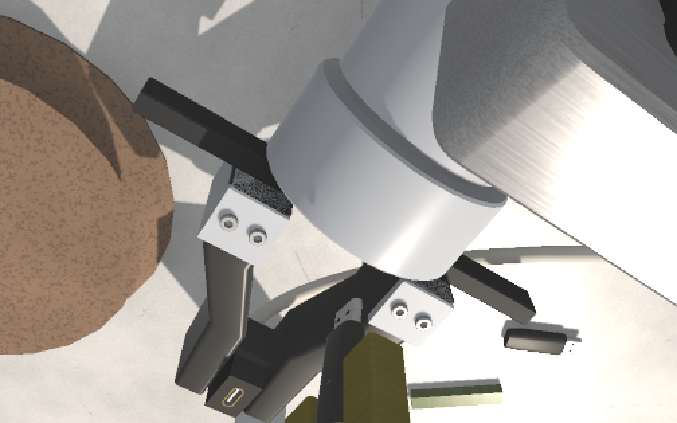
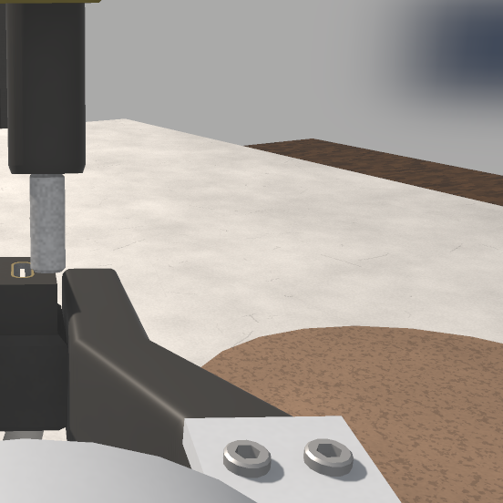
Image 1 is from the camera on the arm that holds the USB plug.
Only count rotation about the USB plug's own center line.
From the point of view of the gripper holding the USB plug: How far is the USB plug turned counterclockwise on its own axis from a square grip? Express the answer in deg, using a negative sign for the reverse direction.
0.0
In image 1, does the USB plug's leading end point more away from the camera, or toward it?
Away
